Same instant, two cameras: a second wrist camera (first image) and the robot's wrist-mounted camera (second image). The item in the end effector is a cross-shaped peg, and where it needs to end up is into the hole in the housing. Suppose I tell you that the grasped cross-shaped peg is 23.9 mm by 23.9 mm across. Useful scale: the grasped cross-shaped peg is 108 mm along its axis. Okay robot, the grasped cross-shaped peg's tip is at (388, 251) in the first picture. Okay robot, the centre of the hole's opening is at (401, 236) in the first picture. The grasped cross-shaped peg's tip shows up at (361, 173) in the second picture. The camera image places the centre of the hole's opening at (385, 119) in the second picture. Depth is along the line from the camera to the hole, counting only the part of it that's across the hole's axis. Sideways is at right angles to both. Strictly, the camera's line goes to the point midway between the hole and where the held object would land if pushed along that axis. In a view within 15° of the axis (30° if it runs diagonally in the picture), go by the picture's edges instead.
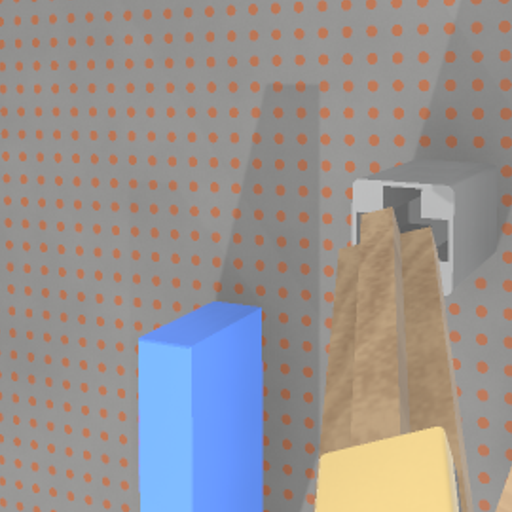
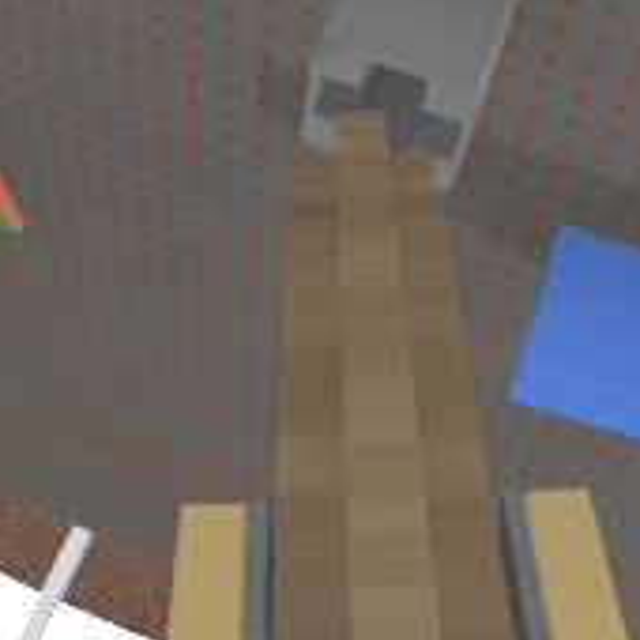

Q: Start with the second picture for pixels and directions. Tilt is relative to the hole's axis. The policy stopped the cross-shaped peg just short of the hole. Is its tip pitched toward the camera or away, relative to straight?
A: Its tip is pitched away from the camera.
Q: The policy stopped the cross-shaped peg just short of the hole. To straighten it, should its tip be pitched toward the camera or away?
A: Its tip should be pitched toward the camera.
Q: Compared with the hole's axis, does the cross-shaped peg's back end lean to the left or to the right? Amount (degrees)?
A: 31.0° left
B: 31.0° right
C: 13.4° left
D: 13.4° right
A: D
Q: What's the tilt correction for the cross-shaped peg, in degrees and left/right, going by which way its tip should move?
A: 13.4° right
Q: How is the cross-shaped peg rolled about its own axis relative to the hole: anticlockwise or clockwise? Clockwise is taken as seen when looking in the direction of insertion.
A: anticlockwise
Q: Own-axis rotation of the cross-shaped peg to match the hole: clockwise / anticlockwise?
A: clockwise
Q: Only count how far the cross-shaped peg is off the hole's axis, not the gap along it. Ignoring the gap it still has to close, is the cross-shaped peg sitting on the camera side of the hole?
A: Yes
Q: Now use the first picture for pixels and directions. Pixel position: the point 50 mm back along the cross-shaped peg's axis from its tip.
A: (391, 385)
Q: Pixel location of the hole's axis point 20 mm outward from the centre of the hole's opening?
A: (371, 253)
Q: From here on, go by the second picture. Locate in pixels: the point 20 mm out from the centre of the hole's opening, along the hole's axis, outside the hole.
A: (349, 202)
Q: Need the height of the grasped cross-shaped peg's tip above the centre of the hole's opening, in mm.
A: 15 mm
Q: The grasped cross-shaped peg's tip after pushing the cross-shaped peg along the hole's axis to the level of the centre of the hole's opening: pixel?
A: (388, 109)
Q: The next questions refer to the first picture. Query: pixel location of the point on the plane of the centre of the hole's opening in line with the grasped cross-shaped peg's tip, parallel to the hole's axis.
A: (410, 237)
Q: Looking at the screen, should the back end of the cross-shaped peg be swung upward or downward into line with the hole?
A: upward
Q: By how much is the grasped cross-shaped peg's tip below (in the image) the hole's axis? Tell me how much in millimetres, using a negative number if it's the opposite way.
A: 2
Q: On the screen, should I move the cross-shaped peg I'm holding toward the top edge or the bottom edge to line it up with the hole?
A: top
